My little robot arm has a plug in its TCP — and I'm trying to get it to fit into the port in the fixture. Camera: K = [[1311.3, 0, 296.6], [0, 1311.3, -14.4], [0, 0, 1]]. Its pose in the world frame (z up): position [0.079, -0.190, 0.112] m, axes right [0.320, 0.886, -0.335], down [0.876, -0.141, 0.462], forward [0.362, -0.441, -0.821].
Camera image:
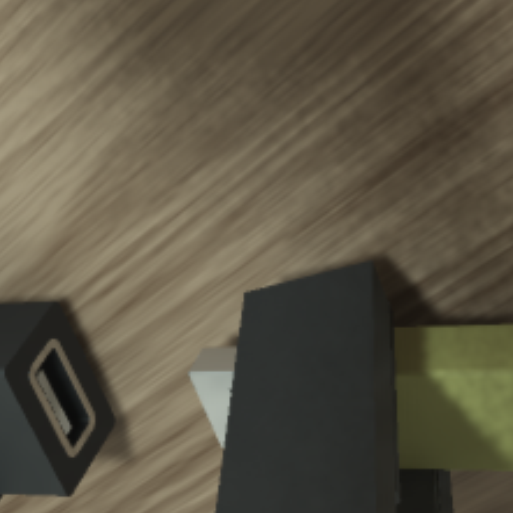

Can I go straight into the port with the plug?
Yes. It's lined up and straight, so slide it straight in.
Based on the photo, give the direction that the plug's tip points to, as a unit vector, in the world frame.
[0.00, -1.00, 0.00]
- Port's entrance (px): (62, 397)
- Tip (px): (211, 398)
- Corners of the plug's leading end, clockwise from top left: (201, 346), (235, 422), (221, 449), (186, 372)
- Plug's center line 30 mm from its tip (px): (445, 397)
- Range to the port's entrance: 17.8 cm
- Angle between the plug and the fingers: 72 deg
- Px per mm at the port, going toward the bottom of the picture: 8.2
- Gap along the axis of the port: 0.0220 m
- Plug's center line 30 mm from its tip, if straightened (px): (445, 397)
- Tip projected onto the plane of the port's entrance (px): (62, 398)
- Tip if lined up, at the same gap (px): (211, 397)
